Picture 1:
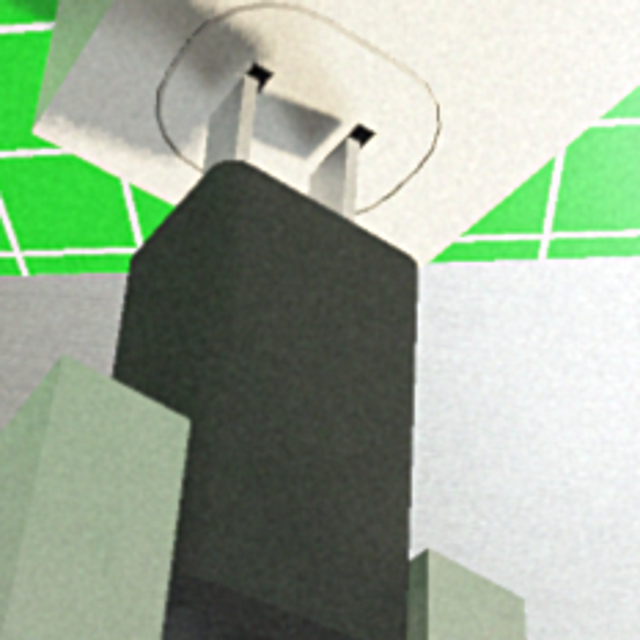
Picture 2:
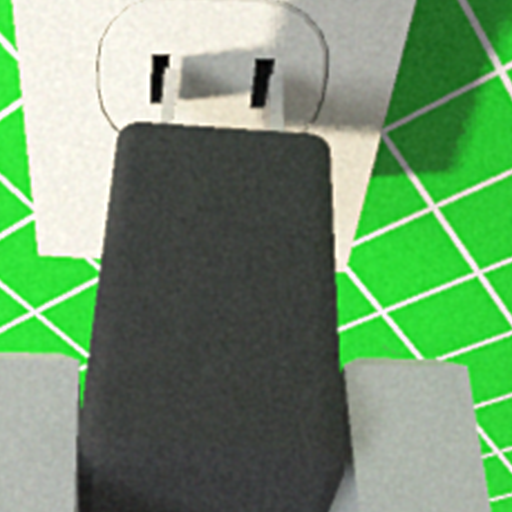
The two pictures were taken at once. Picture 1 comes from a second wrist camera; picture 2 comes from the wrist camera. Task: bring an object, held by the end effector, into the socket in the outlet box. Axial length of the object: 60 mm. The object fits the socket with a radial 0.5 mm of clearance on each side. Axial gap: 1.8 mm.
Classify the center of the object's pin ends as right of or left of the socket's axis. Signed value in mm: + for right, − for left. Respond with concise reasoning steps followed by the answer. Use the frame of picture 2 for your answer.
Tip at (221, 92), socket at (210, 82)
Gap along the axis ≈ 1.8 mm
Pushed straight in, it lands at (221, 83)
Its miss has a component of 11.2 px right
Scale that way ≈ 8.07 px/mm
Offset = 11.2 / 8.07 = 1.4 mm
Final answer: 1.4
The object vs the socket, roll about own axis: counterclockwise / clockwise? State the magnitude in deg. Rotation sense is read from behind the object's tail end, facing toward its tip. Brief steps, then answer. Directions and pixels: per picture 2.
Across its tip, its midline runs from (164, 88) to (279, 96)
Matched to the socket, that would run from (164, 90) to (279, 95)
So it's rolled about 2° clockwise
Final answer: Clockwise, 2 degrees
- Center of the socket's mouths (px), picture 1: (296, 122)
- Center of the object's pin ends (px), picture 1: (285, 127)
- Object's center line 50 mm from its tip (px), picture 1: (243, 562)
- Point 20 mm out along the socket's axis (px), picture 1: (282, 275)
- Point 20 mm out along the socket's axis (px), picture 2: (204, 193)
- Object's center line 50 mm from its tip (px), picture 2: (205, 424)
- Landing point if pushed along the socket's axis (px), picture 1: (286, 114)
